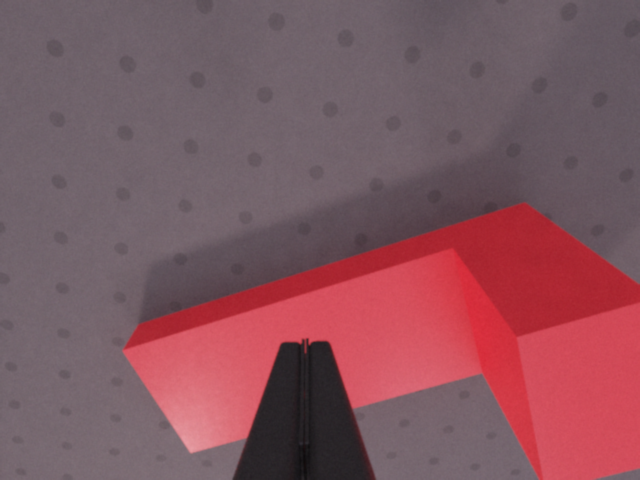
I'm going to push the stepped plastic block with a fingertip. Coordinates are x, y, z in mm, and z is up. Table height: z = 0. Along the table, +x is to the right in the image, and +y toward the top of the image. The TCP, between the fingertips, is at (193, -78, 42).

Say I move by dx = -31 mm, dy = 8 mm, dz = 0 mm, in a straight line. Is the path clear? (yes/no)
yes

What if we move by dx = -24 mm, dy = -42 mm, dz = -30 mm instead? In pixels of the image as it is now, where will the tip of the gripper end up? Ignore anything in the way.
(239, 401)

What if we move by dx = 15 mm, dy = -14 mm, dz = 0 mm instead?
(364, 402)
